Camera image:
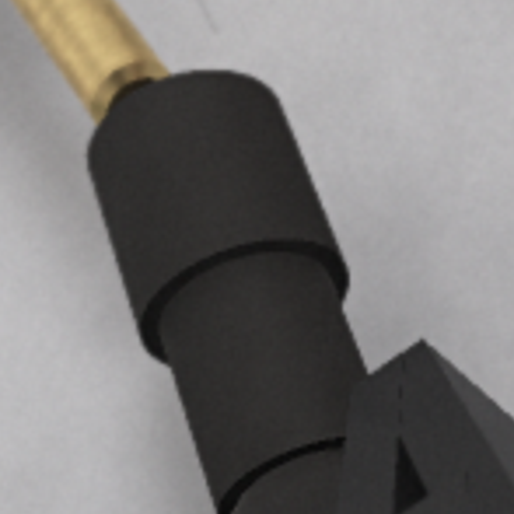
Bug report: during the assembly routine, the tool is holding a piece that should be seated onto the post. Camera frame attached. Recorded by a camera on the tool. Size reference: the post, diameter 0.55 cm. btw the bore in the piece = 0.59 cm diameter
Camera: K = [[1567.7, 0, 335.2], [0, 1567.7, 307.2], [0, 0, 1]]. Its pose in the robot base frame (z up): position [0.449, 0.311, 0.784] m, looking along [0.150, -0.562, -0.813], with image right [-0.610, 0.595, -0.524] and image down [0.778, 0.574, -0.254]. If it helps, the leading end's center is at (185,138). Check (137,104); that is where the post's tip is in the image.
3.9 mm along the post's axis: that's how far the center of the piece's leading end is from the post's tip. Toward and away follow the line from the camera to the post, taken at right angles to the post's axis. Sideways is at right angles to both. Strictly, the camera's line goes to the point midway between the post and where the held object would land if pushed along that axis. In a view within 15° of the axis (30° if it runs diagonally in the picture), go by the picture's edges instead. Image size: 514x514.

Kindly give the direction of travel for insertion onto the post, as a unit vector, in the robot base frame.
[-0.14, -0.99, 0.00]

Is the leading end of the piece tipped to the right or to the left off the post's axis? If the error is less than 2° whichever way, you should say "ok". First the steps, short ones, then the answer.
Leading end at (185,138)
20 mm back along its center line: (285,420)
If it were straight, that would be at (359,375)
The difference has a component of 85.9 px to the left
At about 19.14 px/mm, that's 85.9 / 19.14 = 4.5 mm
Its rear end leans asin(4.5 / 20) = 13° that way, so its leading end points to the right
Final answer: Right

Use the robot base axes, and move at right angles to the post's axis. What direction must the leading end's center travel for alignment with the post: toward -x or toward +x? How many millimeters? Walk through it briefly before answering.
Move to the right ≈ -1.1 mm, along [-0.95, 0.13, -0.29]
Move further from the camera ≈ -0.4 mm, along [0.29, -0.04, -0.96]
x: -1.1 × -0.95 + -0.4 × 0.29 = 0.9 mm
Final answer: 0.9 mm +x

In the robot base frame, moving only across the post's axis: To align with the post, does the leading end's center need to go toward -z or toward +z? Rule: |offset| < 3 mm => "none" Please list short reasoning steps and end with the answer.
Move to the right ≈ -1.1 mm, along [-0.95, 0.13, -0.29]
Move further from the camera ≈ -0.4 mm, along [0.29, -0.04, -0.96]
z: -1.1 × -0.29 + -0.4 × -0.96 = 0.7 mm
Final answer: none

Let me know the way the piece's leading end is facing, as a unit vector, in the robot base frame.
[-0.35, -0.93, -0.06]
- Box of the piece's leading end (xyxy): [85, 65, 282, 204]
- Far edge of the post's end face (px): (150,122)
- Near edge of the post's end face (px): (123,86)
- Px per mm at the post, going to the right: 16.6
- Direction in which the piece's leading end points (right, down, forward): [-0.31, -0.80, 0.52]
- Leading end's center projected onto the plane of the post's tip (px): (155,97)
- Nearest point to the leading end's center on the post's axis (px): (166,145)
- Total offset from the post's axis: 1.2 mm
